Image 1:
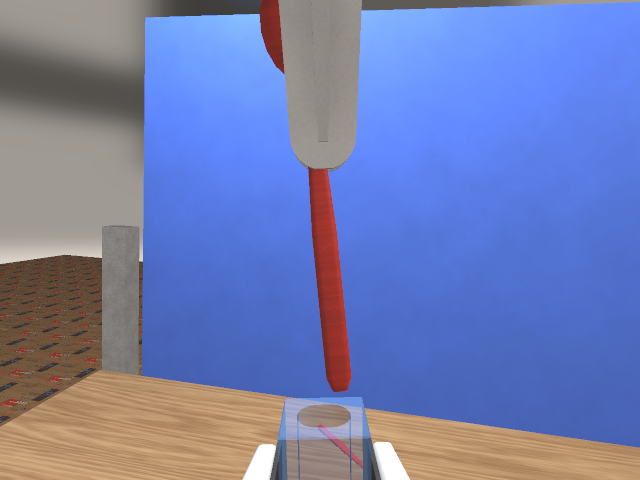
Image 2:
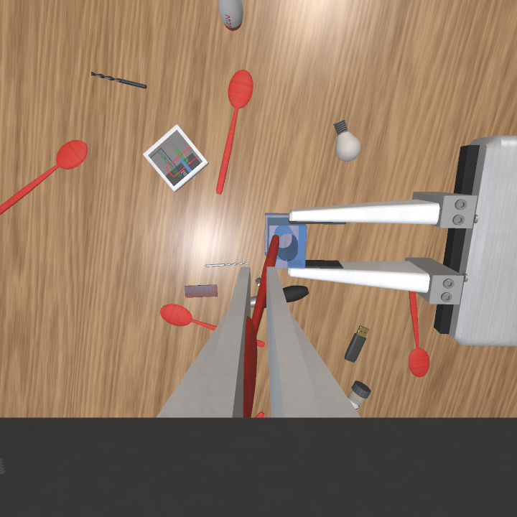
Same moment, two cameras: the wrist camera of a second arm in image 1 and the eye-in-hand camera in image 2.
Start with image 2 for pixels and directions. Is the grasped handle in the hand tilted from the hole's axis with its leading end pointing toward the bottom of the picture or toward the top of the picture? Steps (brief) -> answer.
Leading end at (276, 239)
50 mm back along its center line: (268, 272)
If it were straight, that would be at (282, 263)
The difference has a component of 9.2 px toward the bottom of the picture
At about 2.36 px/mm, that's 9.2 / 2.36 = 3.9 mm
Its rear end leans asin(3.9 / 50) = 4° that way, so its leading end points toward the top of the picture
So: Up
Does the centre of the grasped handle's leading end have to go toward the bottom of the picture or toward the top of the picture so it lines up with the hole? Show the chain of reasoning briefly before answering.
Leading end at (276, 239), hole at (287, 247)
Gap along the axis ≈ 4.1 mm
Pushed straight in, it lands at (275, 238)
Its miss has a component of 9.3 px toward the top of the picture
Scale that way ≈ 1.73 px/mm
Offset = 9.3 / 1.73 = 5.4 mm
So: Down
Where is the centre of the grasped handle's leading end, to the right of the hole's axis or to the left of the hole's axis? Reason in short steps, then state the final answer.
Leading end at (276, 239), hole at (287, 247)
Gap along the axis ≈ 4.1 mm
Pushed straight in, it lands at (275, 238)
Its miss has a component of 12.0 px to the left
Scale that way ≈ 1.76 px/mm
Offset = 12.0 / 1.76 = 6.8 mm
So: Left
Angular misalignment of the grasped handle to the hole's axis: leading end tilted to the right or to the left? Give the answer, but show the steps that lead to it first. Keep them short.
Leading end at (276, 239)
50 mm back along its center line: (268, 272)
If it were straight, that would be at (282, 263)
The difference has a component of 14.4 px to the left
At about 2.46 px/mm, that's 14.4 / 2.46 = 5.9 mm
Its rear end leans asin(5.9 / 50) = 7° that way, so its leading end points to the right
So: Right
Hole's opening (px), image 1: (323, 415)
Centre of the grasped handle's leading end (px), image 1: (340, 390)
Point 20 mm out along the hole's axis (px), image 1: (322, 350)
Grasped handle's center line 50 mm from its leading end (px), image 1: (324, 232)
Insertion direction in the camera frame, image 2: [0.00, -0.25, 0.97]
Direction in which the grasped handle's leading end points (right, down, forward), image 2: [0.12, -0.32, 0.94]
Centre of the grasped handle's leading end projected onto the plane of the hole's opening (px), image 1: (340, 402)
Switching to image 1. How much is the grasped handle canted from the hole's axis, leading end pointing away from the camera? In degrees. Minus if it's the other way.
-7
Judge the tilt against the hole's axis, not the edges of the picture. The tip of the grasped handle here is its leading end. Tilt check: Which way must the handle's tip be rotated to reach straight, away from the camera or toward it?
The tip must be rotated 7° away from the camera.
